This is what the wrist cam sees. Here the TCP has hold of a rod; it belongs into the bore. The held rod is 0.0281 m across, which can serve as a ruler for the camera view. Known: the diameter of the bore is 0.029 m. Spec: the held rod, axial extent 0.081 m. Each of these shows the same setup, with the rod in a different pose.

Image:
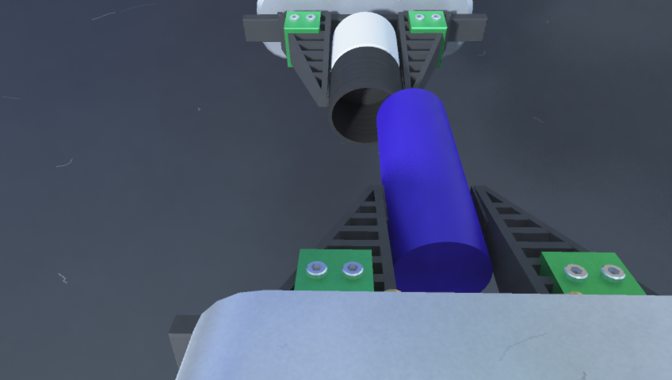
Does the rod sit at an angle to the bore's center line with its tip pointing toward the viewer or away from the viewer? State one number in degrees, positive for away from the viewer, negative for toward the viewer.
7

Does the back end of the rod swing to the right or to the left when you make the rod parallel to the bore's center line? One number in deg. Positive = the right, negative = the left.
-1

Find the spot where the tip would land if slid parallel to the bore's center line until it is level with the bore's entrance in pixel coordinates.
(410, 115)

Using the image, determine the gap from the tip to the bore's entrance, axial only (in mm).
2.1 mm

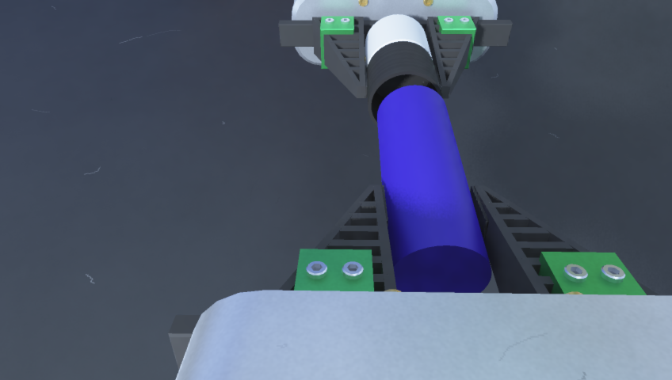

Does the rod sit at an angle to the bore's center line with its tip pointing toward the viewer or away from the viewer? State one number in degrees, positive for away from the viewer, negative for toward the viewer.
0

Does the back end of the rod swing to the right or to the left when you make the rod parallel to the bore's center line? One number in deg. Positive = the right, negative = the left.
0

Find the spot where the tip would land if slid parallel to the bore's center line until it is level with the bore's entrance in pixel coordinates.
(409, 101)

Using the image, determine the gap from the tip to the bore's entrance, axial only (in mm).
11.2 mm

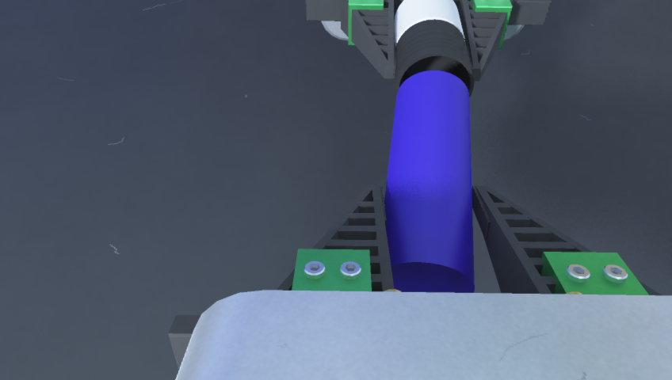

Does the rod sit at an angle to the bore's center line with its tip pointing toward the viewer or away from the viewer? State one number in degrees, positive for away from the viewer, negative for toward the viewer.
-5

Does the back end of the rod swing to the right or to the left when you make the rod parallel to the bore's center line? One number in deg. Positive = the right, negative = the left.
6

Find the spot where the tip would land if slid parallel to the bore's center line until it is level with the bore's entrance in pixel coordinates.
(430, 83)

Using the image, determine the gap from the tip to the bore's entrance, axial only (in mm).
11.6 mm

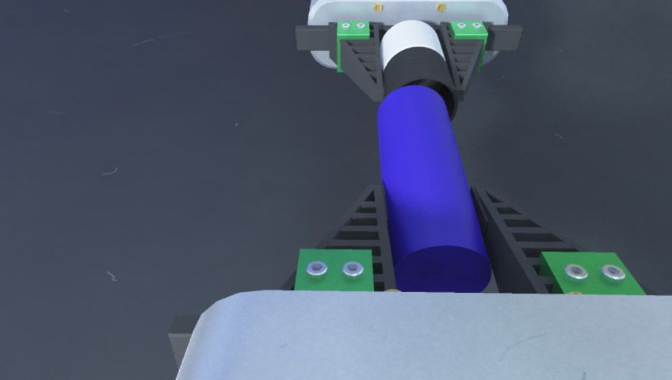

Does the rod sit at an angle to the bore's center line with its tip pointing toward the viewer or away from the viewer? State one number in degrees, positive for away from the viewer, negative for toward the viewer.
0

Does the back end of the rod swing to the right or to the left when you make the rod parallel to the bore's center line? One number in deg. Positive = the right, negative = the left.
0

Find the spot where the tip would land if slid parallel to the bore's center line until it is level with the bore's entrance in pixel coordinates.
(407, 94)

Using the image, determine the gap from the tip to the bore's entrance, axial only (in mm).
17.0 mm
